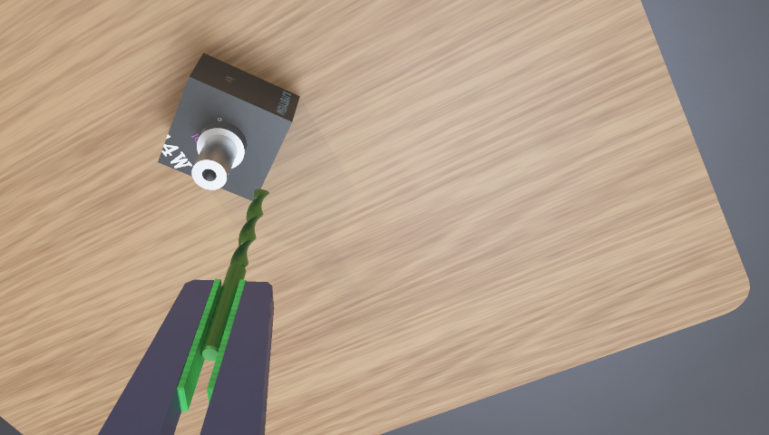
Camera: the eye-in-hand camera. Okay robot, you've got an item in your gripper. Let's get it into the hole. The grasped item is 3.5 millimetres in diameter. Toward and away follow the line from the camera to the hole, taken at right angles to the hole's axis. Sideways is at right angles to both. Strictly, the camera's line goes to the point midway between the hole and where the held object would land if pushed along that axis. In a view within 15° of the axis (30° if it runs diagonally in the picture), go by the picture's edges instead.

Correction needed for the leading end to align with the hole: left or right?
Left
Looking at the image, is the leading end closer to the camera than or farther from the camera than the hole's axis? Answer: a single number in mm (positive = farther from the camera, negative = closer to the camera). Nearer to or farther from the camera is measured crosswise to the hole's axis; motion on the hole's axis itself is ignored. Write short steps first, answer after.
Leading end at [261, 192], hole at [209, 175]
Gap along the axis ≈ 28.4 mm
Pushed straight in, it lands at [281, 131]
Its miss has a component of 66.5 px closer to the camera
Scale that way ≈ 3.29 px/mm
Offset = 66.5 / 3.29 = 20.2 mm
=> -20.2
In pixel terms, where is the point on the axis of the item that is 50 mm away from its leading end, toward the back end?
[212, 349]
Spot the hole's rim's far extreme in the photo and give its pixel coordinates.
[207, 180]
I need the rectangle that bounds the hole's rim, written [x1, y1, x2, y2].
[202, 168, 216, 181]
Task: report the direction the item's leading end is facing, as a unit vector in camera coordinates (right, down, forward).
[0.03, -0.55, 0.83]
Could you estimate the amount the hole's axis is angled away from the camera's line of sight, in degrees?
35°
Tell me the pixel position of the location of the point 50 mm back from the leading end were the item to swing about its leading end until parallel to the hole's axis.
[210, 353]
